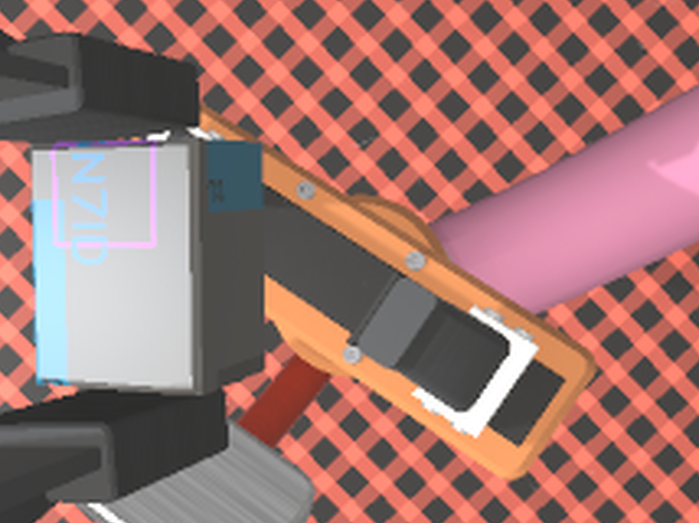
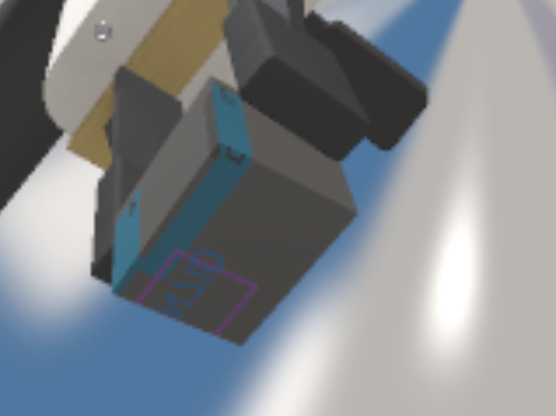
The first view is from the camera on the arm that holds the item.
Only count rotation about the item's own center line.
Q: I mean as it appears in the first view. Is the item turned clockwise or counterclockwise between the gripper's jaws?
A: clockwise
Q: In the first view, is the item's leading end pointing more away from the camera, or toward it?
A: away
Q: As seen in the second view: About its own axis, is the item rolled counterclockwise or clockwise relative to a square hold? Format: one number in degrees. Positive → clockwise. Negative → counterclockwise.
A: -5
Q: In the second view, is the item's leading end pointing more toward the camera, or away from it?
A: toward
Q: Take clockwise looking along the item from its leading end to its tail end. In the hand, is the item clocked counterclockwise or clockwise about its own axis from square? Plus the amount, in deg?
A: 5° counterclockwise
